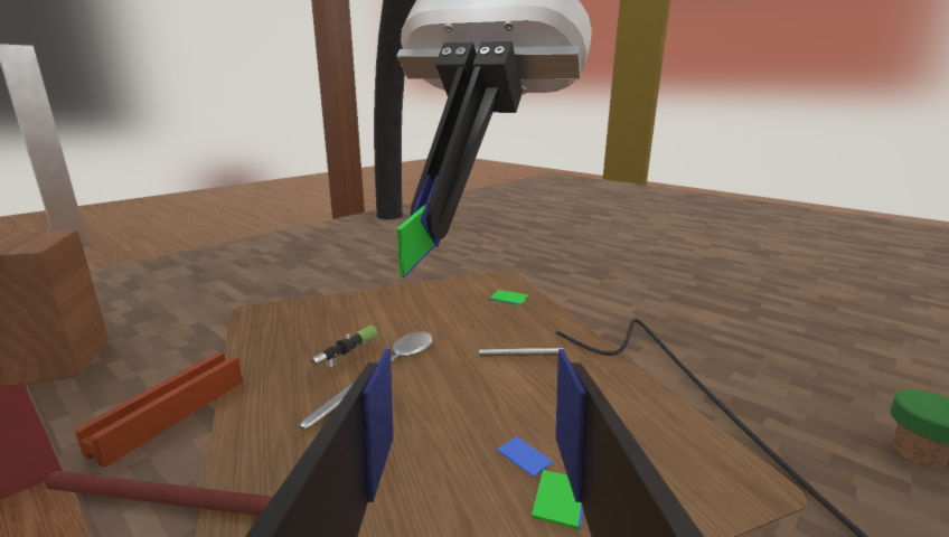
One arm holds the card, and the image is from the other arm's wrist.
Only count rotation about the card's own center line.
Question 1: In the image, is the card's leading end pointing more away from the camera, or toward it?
Toward
